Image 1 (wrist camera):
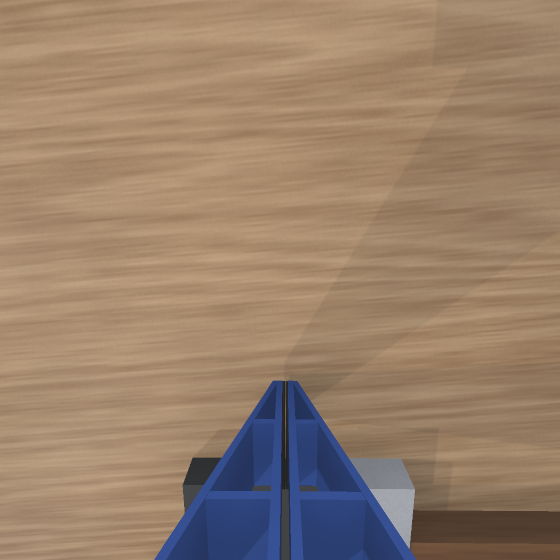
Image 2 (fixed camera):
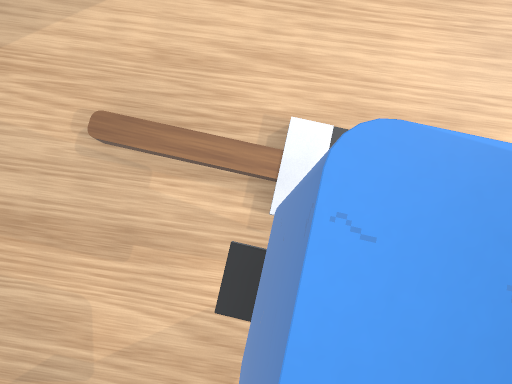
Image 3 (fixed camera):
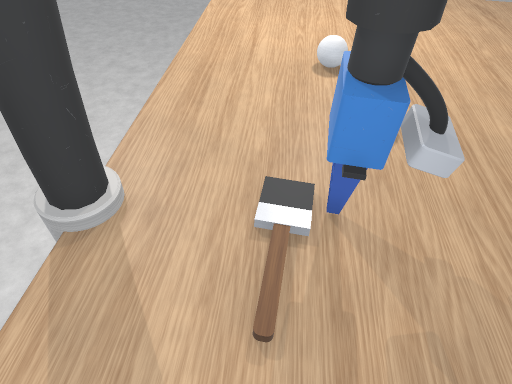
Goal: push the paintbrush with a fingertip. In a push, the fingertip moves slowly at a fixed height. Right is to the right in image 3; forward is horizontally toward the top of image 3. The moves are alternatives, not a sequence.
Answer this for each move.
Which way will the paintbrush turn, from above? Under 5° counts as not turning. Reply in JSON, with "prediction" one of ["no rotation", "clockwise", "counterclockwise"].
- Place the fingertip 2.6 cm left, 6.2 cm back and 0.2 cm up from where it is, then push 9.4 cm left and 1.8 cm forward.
{"prediction": "clockwise"}
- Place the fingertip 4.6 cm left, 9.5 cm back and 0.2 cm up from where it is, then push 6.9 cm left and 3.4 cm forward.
{"prediction": "clockwise"}
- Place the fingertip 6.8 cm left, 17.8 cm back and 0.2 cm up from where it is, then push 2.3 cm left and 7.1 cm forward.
{"prediction": "clockwise"}
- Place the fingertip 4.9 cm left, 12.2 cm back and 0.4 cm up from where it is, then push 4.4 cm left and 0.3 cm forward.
{"prediction": "clockwise"}
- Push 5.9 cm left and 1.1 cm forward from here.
{"prediction": "counterclockwise"}
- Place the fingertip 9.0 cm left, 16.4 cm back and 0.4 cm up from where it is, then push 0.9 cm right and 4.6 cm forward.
{"prediction": "no rotation"}
